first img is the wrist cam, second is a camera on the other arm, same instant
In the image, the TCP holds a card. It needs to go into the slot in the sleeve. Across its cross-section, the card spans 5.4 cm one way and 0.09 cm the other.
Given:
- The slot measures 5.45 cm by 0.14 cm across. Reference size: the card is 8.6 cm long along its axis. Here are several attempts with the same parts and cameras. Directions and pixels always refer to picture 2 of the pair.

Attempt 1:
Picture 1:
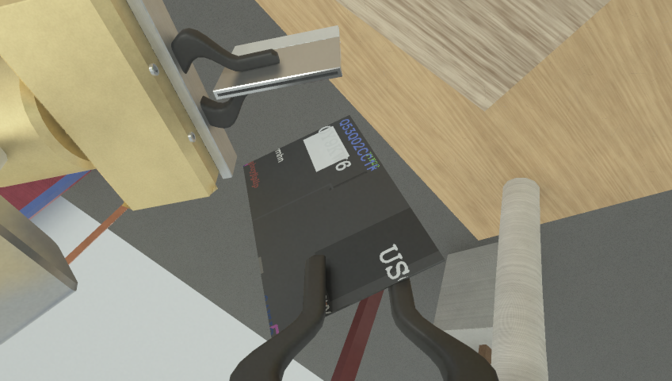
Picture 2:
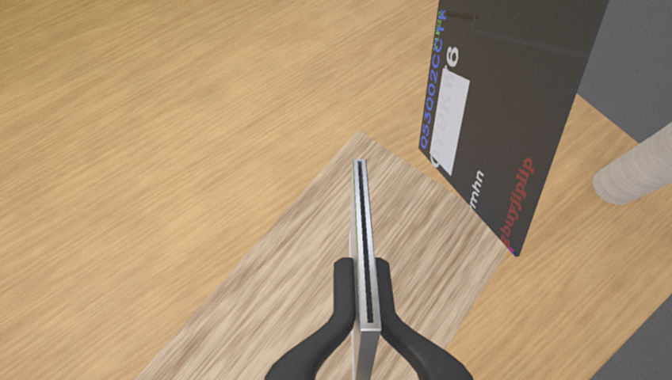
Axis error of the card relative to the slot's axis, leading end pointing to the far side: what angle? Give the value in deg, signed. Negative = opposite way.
-15
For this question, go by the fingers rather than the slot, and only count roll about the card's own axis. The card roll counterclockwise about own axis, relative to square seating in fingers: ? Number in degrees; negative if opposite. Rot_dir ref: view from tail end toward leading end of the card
20
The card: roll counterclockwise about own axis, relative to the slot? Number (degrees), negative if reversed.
8
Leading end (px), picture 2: (455, 189)
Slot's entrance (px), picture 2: (364, 226)
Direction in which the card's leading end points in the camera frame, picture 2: [-0.02, 0.87, 0.50]

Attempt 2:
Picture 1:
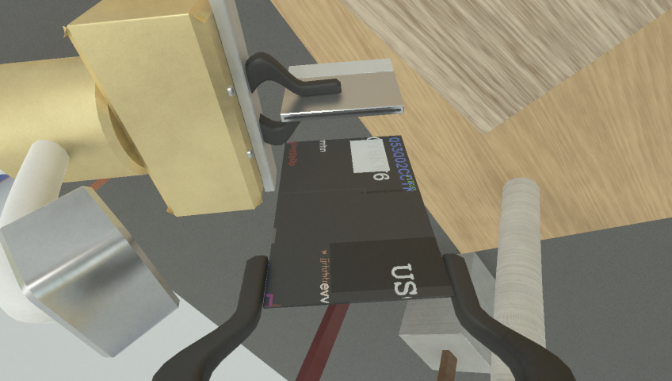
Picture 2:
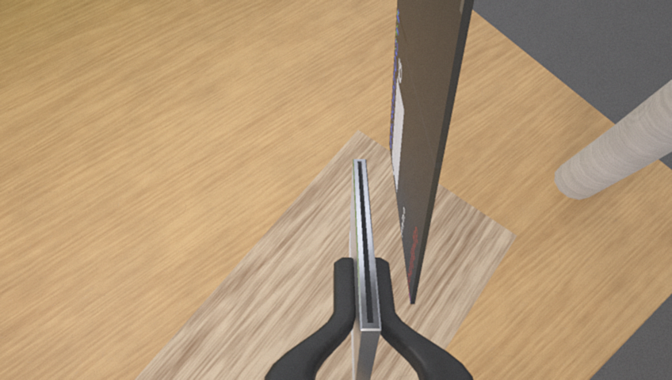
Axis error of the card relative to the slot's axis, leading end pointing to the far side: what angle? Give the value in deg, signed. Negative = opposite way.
-1
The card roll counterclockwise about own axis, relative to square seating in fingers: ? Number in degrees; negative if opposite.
3
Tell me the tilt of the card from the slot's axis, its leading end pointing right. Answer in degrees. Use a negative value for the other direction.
3
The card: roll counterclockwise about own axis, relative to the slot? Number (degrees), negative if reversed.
-1
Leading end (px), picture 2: (399, 207)
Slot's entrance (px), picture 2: (364, 226)
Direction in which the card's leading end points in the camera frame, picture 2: [0.06, 0.71, 0.70]
